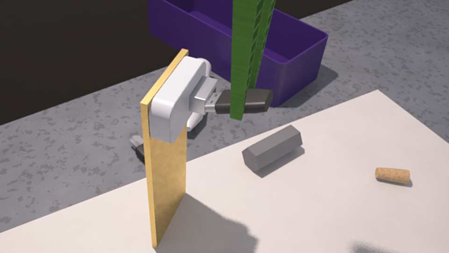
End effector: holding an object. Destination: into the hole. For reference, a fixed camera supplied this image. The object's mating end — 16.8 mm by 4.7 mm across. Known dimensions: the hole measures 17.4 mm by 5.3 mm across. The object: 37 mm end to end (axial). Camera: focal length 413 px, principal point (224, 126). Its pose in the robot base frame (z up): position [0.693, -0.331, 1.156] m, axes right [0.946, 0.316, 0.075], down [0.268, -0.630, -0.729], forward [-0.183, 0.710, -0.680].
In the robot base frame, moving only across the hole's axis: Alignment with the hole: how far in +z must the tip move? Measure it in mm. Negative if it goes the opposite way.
-19

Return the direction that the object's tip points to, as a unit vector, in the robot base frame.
[-0.94, -0.01, -0.34]

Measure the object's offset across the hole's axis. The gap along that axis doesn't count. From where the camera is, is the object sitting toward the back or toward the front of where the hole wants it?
front

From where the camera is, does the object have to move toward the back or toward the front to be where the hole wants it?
back

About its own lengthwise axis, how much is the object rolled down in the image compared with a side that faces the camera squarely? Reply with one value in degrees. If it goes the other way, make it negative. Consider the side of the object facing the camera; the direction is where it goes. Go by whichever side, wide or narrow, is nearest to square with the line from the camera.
32

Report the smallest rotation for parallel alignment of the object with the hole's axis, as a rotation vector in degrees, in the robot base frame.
[0, 20, 0]

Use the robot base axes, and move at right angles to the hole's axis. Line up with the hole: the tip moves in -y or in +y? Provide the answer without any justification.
+y

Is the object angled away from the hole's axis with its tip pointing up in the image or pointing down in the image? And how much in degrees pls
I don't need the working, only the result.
Down, 15°

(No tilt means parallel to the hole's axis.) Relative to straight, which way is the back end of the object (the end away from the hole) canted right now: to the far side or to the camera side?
Camera side

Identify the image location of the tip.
(209, 102)

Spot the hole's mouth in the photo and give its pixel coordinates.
(211, 97)

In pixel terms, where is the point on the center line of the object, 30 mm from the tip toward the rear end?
(257, 100)

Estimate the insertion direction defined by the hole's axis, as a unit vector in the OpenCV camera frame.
[-0.95, -0.27, 0.18]

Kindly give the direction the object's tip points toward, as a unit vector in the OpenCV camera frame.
[-0.92, 0.00, 0.40]

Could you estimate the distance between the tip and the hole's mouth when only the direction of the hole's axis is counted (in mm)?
8 mm

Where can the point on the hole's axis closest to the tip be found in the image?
(221, 100)

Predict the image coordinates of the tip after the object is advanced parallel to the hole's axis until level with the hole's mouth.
(198, 98)
